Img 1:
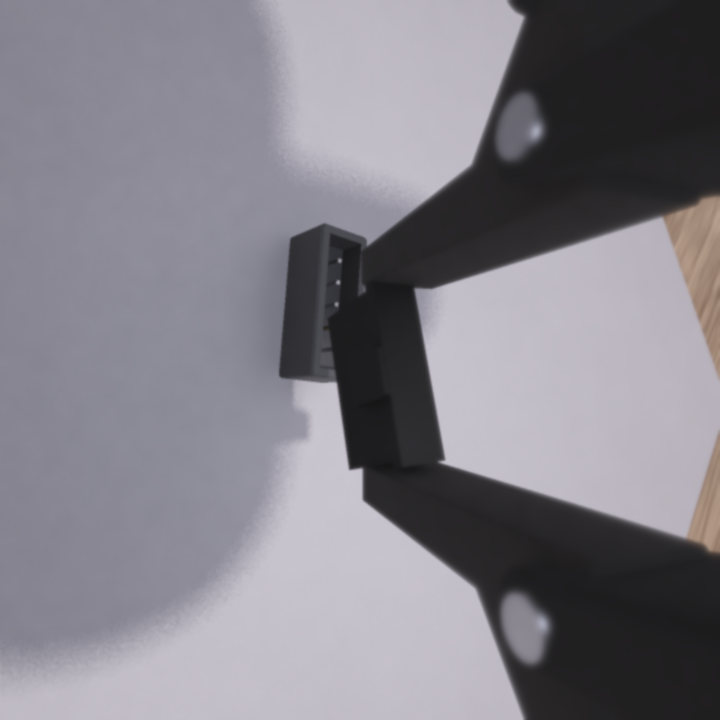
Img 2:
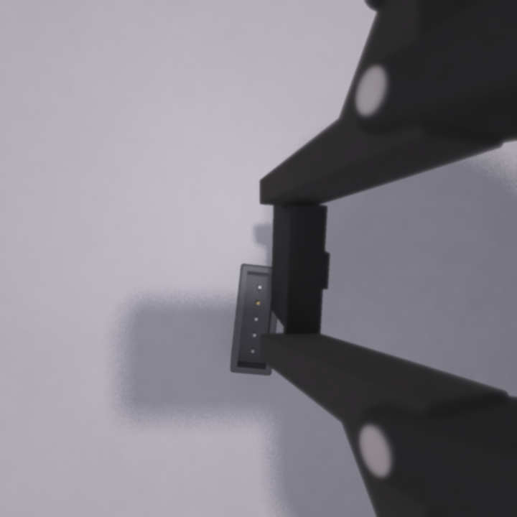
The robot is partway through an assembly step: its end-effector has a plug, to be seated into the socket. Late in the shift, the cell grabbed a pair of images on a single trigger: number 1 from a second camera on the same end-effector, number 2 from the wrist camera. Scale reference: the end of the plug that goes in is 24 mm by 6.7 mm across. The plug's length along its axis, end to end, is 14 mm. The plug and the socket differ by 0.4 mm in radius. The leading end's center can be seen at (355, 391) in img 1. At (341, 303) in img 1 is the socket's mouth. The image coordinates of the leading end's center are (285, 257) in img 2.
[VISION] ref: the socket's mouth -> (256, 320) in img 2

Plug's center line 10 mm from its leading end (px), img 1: (390, 376)
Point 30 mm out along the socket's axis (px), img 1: (472, 274)
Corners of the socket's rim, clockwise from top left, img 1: (330, 232), (361, 243), (352, 372), (320, 367)
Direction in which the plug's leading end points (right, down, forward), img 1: [-0.51, 0.26, 0.82]
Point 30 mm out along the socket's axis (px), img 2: (266, 347)
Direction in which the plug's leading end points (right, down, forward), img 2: [-0.20, -0.21, 0.96]
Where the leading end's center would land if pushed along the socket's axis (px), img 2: (280, 257)
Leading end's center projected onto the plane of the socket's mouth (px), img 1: (315, 391)

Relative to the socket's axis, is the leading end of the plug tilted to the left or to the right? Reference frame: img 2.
Left

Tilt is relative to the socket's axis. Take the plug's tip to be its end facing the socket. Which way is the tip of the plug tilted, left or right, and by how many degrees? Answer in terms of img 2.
Left, 8 degrees

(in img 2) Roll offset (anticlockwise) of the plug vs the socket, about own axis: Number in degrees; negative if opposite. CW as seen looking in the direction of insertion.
7

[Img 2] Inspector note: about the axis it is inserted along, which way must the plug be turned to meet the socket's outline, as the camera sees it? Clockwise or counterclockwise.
clockwise

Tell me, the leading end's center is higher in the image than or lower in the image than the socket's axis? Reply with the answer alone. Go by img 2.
Higher

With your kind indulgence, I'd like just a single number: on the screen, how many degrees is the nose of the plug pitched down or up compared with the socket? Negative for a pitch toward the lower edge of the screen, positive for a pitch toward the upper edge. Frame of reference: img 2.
+12°

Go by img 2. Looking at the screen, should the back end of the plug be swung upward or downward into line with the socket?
upward

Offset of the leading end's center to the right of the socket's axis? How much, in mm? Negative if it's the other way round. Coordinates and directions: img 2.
6.1

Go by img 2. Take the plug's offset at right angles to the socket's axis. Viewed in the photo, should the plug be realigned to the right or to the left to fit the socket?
Left
